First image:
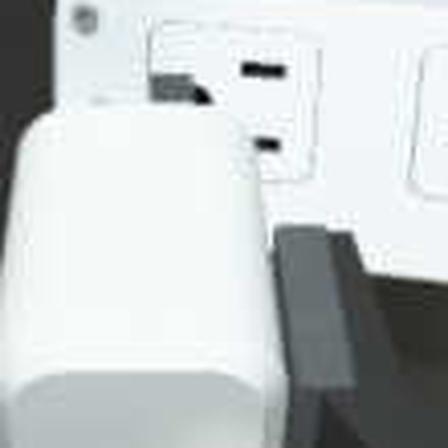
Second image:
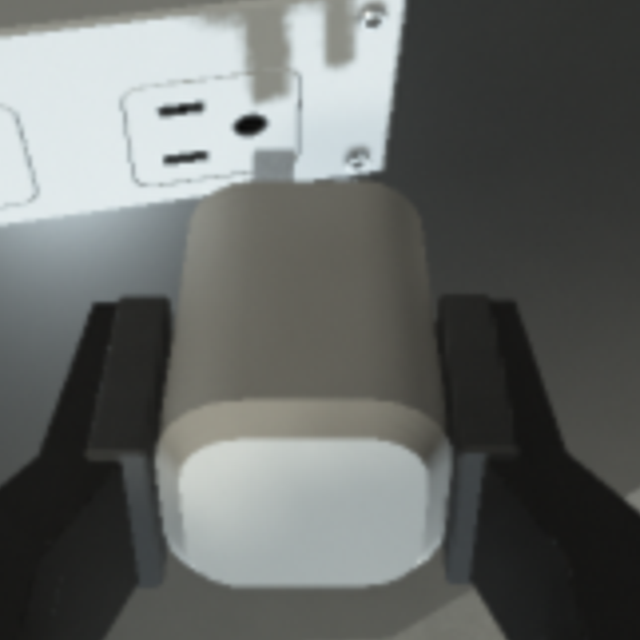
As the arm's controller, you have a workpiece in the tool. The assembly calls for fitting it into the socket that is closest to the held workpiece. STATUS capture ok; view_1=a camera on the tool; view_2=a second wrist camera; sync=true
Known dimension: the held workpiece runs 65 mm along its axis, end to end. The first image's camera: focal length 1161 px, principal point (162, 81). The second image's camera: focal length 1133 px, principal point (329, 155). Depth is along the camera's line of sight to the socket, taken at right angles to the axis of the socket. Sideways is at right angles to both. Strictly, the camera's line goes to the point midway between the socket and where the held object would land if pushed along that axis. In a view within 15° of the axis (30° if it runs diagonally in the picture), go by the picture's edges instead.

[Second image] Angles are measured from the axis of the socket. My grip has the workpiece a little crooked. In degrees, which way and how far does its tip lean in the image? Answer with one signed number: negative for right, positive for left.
-9°
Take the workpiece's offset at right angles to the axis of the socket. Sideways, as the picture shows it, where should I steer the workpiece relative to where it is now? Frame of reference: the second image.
Further left
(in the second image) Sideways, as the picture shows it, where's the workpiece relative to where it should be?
Too far right
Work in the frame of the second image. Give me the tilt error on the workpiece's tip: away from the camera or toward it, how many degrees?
Away from the camera, 20°
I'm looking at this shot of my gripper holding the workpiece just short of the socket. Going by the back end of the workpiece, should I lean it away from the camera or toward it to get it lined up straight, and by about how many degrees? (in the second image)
Away from the camera, 20°
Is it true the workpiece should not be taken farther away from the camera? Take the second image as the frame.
Yes
